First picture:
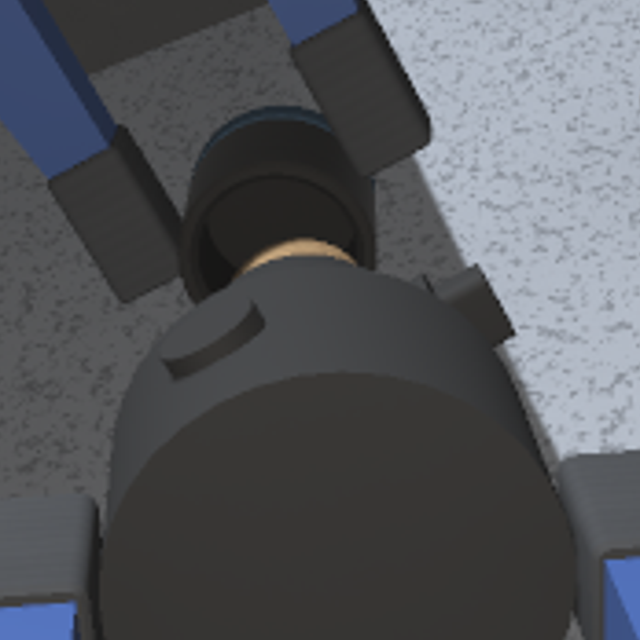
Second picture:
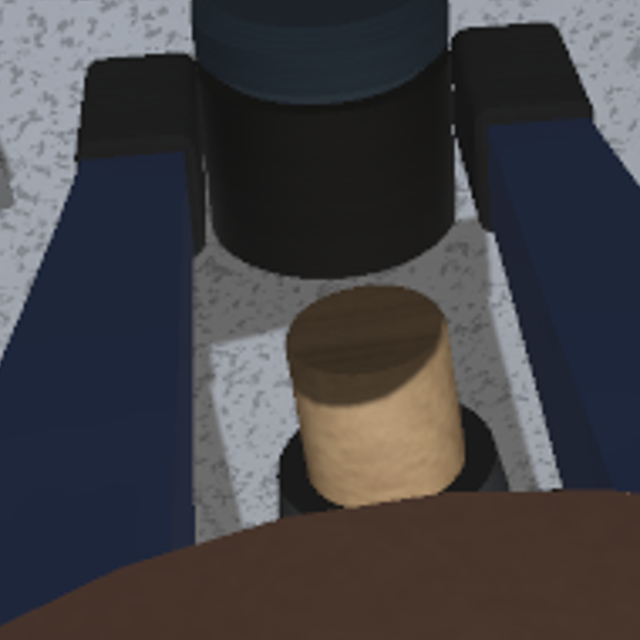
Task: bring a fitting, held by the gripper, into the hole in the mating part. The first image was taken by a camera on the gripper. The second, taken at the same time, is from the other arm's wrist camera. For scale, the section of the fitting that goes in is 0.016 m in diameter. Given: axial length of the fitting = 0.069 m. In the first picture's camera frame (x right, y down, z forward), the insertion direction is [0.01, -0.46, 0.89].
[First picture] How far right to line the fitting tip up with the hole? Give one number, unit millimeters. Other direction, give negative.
-3
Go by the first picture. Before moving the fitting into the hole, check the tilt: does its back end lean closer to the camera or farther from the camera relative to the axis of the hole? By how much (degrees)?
closer, 3 degrees
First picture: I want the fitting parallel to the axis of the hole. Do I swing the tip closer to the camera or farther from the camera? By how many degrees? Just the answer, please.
closer, 3 degrees
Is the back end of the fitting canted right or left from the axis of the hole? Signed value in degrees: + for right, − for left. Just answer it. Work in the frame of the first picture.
4
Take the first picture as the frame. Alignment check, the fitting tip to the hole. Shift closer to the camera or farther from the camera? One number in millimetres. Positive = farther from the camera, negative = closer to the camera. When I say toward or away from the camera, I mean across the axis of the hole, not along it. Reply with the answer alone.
0
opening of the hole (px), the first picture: [277, 258]
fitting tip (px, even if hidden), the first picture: [299, 307]
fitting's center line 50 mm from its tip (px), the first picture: [325, 495]
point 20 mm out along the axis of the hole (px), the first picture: [271, 324]
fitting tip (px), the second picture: [364, 328]
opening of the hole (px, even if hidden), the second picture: [334, 214]
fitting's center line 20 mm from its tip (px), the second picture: [391, 491]
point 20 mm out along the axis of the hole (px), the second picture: [346, 391]
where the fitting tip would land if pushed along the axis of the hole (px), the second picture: [356, 203]
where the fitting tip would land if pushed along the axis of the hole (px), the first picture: [302, 262]
